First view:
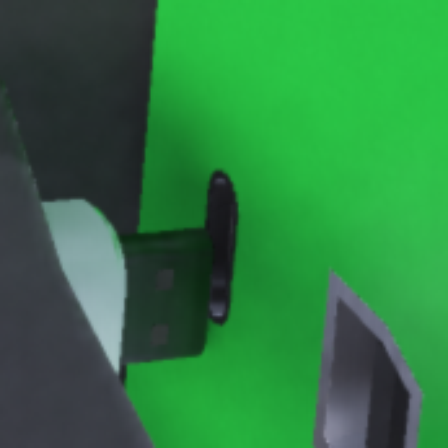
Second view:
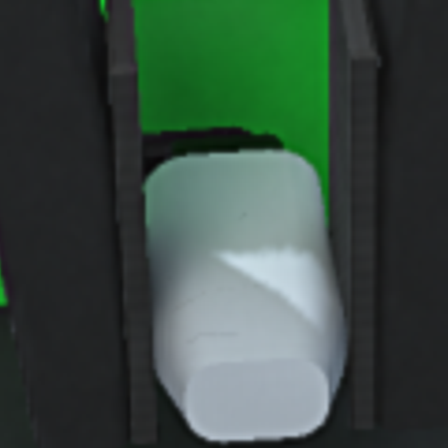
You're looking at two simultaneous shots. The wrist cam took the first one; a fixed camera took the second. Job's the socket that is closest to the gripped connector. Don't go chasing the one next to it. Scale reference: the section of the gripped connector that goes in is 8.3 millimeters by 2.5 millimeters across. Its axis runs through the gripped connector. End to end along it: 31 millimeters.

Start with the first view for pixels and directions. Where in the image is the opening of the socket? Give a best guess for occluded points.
(219, 247)
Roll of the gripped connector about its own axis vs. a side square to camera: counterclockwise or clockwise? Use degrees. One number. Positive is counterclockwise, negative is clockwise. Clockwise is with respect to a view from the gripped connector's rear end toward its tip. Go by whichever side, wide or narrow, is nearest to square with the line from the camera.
-32
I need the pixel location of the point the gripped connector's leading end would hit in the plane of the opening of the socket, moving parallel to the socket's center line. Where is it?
(222, 289)
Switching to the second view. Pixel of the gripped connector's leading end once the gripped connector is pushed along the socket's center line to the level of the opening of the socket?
(223, 141)
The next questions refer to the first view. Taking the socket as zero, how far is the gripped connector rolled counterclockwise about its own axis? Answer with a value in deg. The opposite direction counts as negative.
-1
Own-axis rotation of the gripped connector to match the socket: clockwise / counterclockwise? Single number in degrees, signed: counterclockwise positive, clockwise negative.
1
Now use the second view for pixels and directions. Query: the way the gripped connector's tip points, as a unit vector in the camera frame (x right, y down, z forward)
[-0.04, -0.36, 0.93]
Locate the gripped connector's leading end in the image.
(224, 149)
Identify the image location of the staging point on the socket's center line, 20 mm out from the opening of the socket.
(207, 304)
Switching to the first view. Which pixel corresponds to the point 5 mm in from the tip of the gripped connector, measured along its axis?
(127, 299)
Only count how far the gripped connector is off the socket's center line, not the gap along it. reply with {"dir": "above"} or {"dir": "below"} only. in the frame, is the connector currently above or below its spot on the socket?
{"dir": "below"}
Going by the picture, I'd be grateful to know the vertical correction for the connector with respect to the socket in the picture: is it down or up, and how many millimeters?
Up, 2.5 mm
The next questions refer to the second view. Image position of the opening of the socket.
(191, 154)
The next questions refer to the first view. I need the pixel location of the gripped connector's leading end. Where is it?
(203, 291)
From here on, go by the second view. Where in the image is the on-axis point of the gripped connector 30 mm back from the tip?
(255, 387)
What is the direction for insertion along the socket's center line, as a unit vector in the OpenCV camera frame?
[-0.04, -0.36, 0.93]
